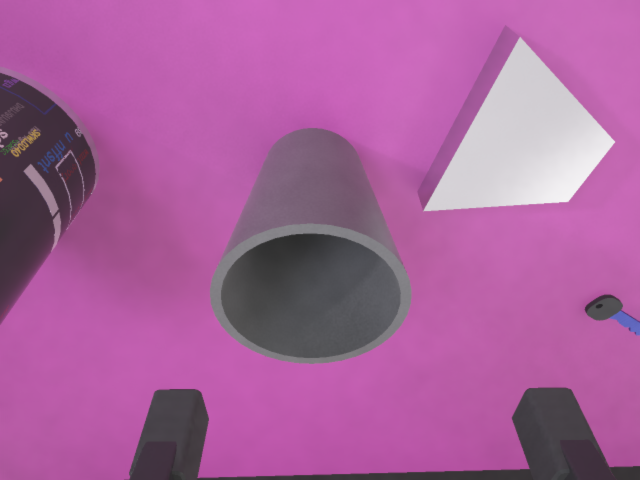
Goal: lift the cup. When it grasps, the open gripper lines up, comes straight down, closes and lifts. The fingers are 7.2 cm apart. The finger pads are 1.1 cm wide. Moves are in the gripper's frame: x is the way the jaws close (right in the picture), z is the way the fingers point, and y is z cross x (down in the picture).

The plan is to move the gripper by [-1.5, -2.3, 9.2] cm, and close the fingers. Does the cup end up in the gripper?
No.
